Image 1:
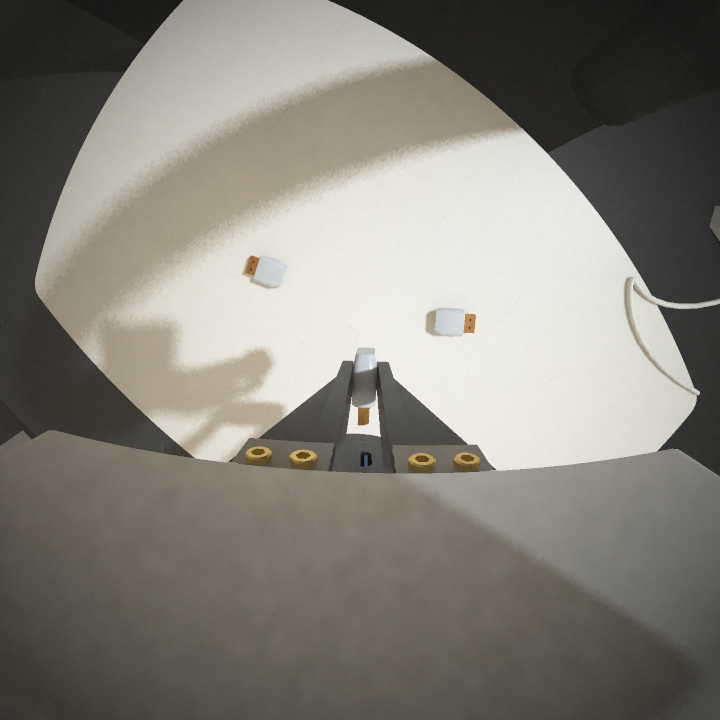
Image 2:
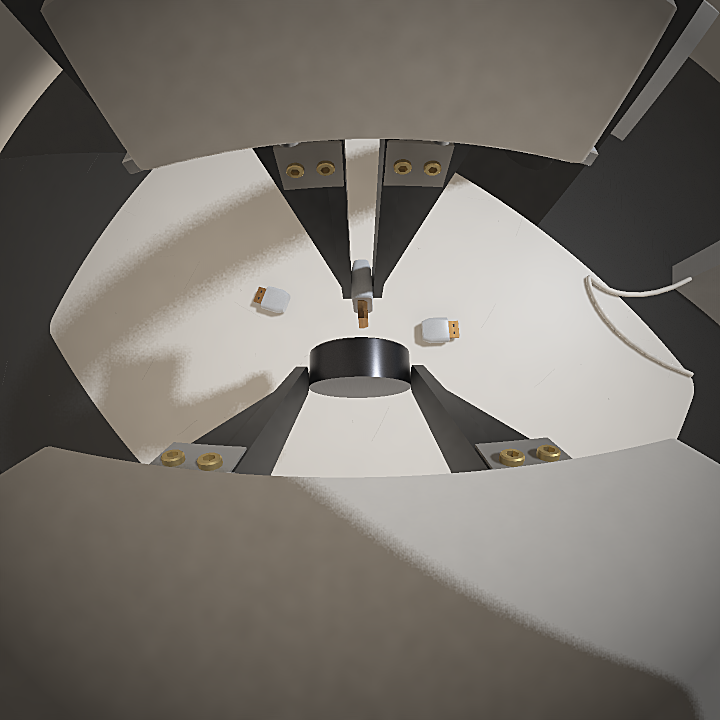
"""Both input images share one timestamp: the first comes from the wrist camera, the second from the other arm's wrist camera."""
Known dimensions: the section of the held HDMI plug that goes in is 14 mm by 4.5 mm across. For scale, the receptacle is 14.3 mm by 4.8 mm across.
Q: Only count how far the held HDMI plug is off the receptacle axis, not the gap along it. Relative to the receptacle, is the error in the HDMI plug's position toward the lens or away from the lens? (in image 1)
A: Away from the lens
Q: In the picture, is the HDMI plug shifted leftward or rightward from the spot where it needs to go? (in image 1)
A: It's shifted leftward.
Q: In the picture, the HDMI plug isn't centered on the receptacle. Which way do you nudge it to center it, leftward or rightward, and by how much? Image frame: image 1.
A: Rightward, 2 mm
